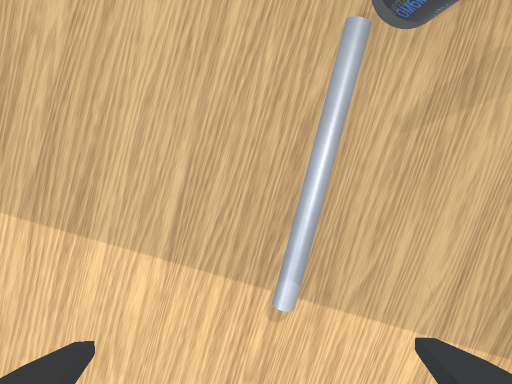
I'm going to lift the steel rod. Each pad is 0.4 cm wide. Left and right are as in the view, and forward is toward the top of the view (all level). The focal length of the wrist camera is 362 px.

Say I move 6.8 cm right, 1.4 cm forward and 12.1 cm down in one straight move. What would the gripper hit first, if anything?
Nothing
